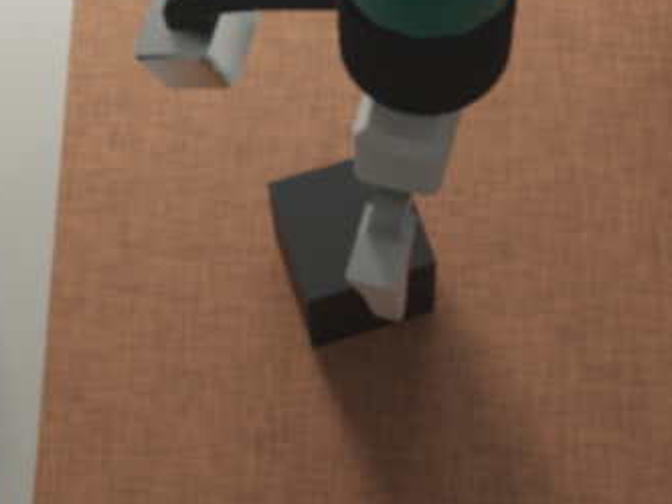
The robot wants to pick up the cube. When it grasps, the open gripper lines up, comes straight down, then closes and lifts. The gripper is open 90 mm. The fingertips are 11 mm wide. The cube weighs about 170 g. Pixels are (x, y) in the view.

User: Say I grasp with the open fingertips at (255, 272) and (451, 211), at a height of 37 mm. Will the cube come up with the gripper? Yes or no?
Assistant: Yes
